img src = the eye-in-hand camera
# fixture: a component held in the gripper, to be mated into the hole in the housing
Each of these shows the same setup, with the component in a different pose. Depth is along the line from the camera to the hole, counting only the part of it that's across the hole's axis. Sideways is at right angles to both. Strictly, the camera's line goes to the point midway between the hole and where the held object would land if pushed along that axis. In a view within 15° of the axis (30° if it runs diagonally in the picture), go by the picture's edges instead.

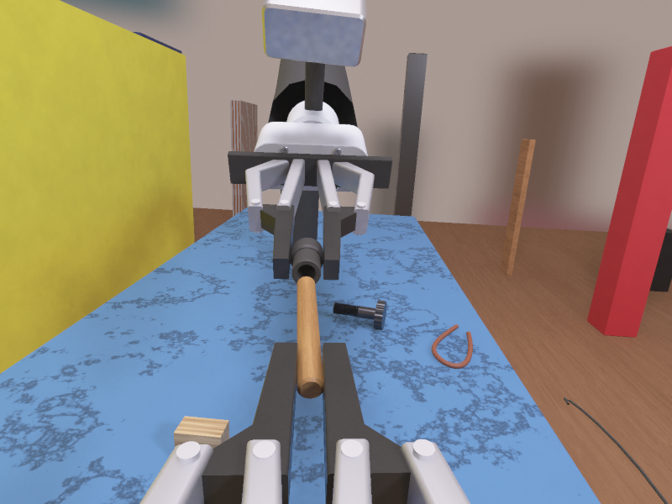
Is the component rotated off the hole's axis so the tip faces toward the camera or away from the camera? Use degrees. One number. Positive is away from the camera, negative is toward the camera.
-3

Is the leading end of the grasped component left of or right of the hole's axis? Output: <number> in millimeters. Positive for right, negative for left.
0.1

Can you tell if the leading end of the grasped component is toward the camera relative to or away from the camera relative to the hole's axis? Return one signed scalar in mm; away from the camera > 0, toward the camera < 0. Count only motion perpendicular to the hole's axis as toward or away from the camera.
0.1

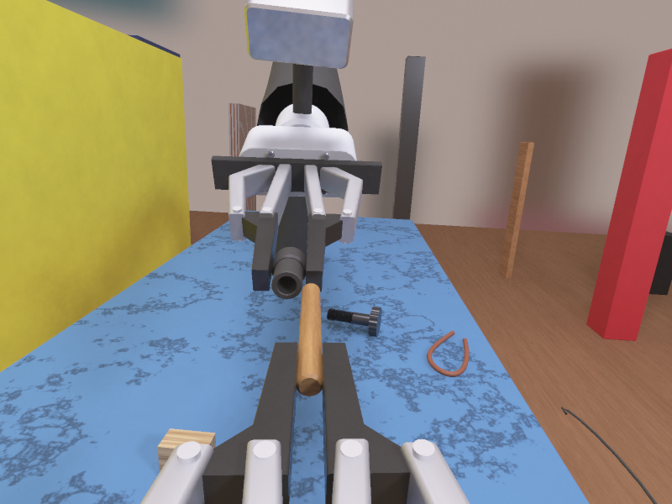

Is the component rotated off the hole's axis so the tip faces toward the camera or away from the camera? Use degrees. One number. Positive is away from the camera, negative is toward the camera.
1

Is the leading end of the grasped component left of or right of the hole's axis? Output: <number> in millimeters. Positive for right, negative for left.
10.3

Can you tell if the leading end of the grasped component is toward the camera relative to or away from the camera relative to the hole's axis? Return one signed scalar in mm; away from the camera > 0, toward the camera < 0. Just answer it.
1.3

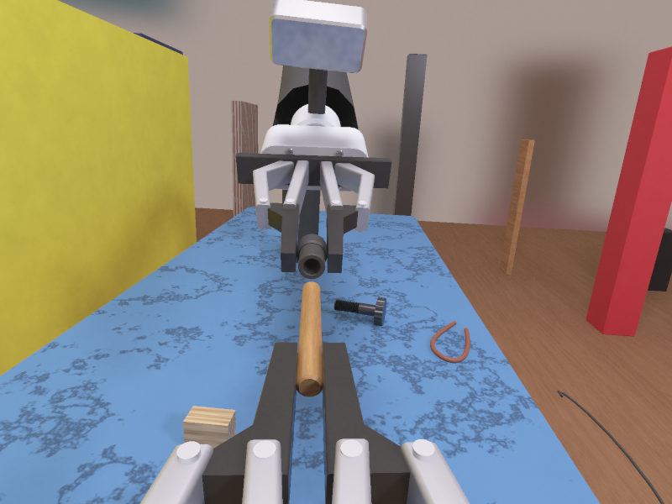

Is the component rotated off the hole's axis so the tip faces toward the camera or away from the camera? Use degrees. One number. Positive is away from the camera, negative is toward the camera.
0

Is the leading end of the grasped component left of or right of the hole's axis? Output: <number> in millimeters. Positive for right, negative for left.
0.0

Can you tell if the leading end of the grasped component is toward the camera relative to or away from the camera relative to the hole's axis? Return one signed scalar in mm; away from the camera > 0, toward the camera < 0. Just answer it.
0.0

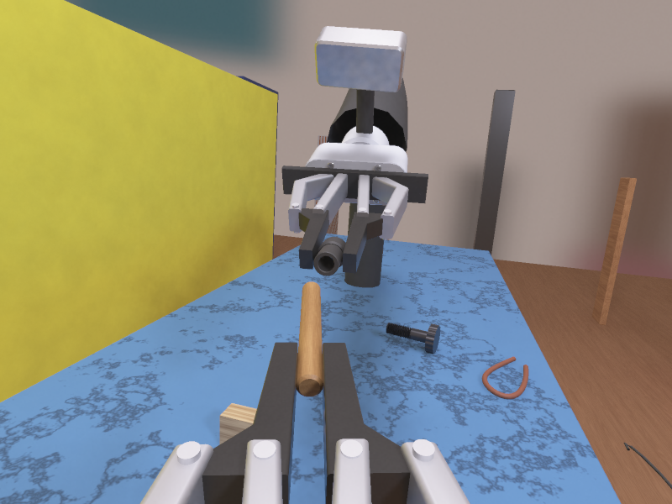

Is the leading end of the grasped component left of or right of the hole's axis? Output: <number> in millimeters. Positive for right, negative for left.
0.2

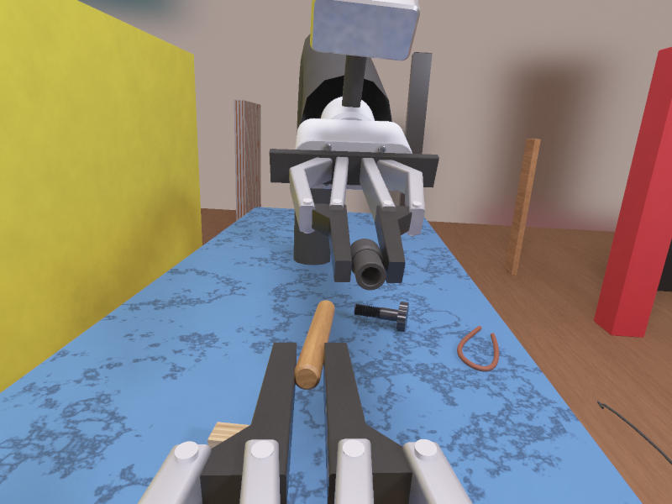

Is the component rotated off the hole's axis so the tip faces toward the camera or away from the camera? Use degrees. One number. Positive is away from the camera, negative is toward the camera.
11

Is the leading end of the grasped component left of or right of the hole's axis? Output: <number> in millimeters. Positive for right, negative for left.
-21.1

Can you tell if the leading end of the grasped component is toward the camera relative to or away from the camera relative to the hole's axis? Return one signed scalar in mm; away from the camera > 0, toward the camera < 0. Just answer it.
10.6

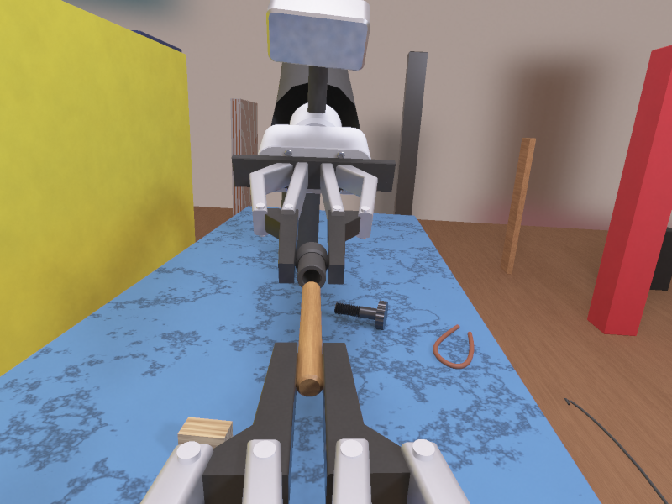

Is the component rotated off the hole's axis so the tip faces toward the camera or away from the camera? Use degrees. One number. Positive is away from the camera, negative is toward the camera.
0

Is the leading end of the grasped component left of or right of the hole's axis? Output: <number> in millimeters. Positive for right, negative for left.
0.0

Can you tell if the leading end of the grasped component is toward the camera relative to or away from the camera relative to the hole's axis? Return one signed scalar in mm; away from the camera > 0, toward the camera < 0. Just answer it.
0.1

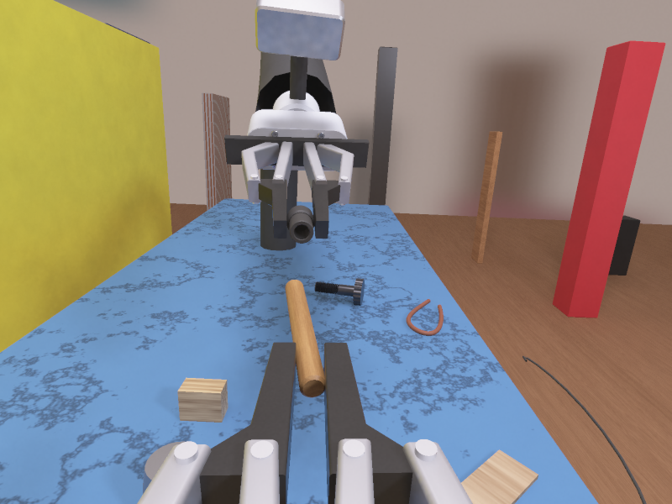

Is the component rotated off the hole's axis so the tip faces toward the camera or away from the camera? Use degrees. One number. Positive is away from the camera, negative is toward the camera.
-1

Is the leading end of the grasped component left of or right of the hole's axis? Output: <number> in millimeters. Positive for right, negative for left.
-5.5

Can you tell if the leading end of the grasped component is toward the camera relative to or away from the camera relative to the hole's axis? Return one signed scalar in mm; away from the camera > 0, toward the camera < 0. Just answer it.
6.0

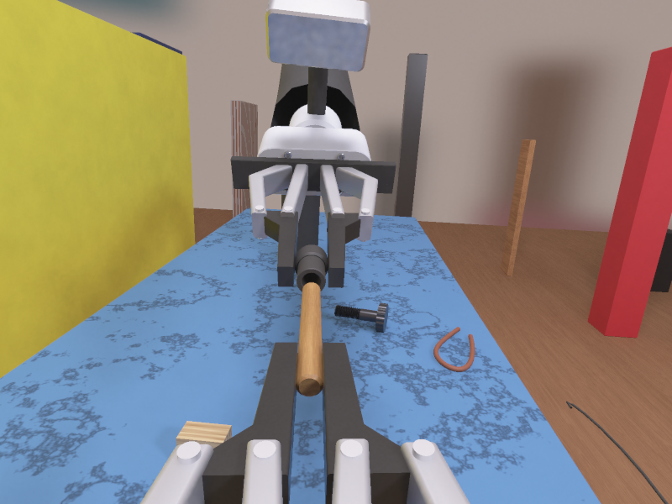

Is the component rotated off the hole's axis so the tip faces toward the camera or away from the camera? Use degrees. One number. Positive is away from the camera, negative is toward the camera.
0

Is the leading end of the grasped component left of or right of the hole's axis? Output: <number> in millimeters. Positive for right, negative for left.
0.2

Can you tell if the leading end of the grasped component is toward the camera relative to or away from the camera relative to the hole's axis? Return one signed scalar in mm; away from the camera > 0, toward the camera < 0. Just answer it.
0.1
